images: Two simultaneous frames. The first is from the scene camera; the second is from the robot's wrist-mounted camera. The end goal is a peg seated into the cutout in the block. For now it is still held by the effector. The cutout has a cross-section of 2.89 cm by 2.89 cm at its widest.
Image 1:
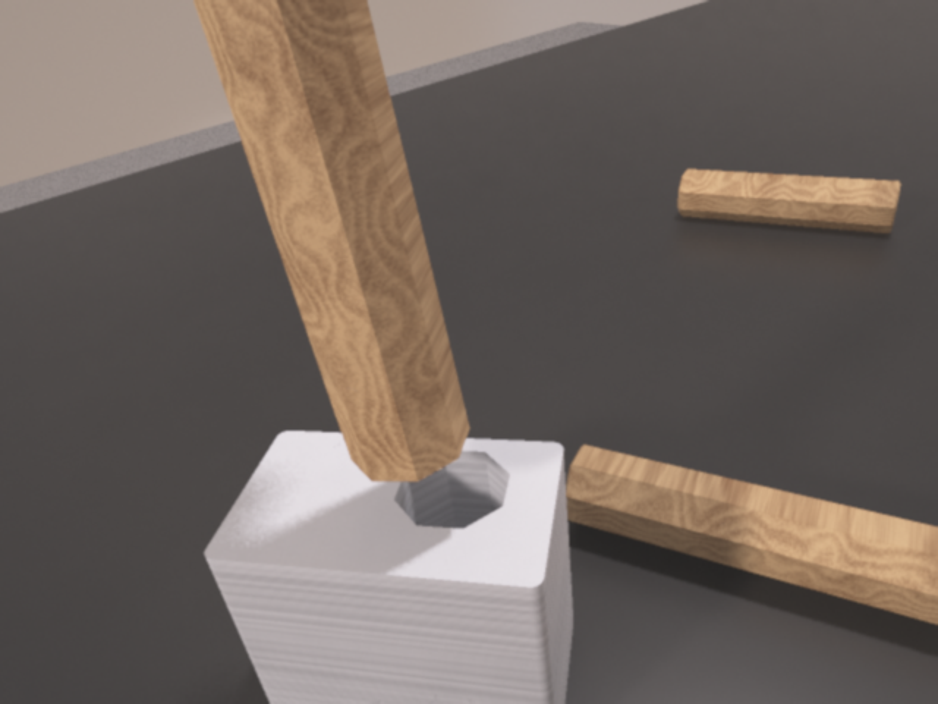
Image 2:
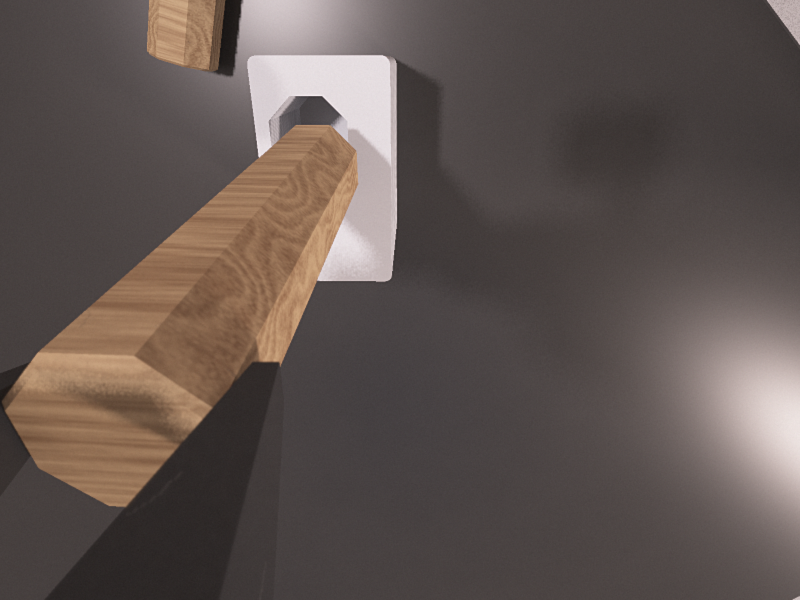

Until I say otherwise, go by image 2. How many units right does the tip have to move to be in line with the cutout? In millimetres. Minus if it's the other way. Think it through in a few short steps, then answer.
Tip at (318, 166), cutout at (309, 138)
Gap along the axis ≈ 18.0 mm
Pushed straight in, it lands at (326, 156)
Its miss has a component of 15.8 px right
Scale that way ≈ 2.67 px/mm
Offset = 15.8 / 2.67 = 5.9 mm
Answer: -5.9
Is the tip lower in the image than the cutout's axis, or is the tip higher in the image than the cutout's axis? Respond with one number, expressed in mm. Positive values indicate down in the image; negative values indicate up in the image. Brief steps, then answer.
Tip at (318, 166), cutout at (309, 138)
Gap along the axis ≈ 18.0 mm
Pushed straight in, it lands at (326, 156)
Its miss has a component of 18.6 px down in the image
Scale that way ≈ 2.78 px/mm
Offset = 18.6 / 2.78 = 6.7 mm
Answer: 6.7
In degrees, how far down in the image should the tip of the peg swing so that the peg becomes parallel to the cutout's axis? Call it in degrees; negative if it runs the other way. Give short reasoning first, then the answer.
Tip at (318, 166)
50 mm back along its center line: (277, 222)
If it were straight, that would be at (283, 205)
The difference has a component of 17.7 px down in the image
At about 3.87 px/mm, that's 17.7 / 3.87 = 4.6 mm
Its tail end leans asin(4.6 / 50) = 5° that way, so its tip points up in the image
Answer: 5
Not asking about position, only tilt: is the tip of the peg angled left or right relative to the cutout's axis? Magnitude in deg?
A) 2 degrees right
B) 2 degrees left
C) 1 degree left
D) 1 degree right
A
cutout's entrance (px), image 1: (452, 486)
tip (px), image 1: (411, 447)
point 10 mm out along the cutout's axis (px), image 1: (447, 457)
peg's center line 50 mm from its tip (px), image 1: (357, 261)
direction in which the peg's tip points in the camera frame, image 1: [0.19, 0.85, 0.49]
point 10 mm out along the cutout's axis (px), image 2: (303, 142)
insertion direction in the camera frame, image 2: [0.02, -0.44, 0.90]
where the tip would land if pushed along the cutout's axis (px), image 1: (422, 501)
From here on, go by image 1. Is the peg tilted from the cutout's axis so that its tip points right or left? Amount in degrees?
right, 4 degrees
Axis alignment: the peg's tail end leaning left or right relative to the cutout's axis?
left
